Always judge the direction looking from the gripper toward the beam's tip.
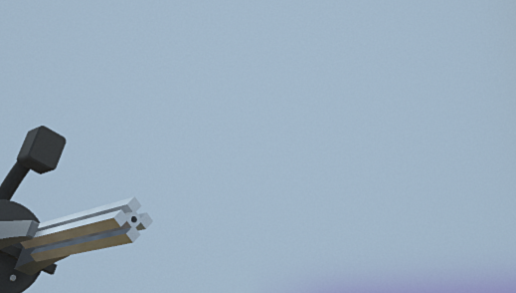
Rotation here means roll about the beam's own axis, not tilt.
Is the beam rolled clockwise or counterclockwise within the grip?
Counterclockwise
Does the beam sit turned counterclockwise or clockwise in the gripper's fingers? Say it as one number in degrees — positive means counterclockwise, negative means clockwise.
+26
